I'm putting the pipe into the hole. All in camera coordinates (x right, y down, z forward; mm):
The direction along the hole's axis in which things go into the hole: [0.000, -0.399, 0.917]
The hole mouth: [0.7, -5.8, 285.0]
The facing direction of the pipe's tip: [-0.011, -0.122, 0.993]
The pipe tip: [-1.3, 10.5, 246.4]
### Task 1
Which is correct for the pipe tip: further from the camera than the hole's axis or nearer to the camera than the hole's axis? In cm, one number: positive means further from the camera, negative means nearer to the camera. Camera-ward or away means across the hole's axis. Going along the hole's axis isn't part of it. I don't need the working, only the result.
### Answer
0.0
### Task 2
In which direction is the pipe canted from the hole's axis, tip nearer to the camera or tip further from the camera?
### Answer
further
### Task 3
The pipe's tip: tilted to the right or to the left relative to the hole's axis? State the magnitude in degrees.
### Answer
1° left
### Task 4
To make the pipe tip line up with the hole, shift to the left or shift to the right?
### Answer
right
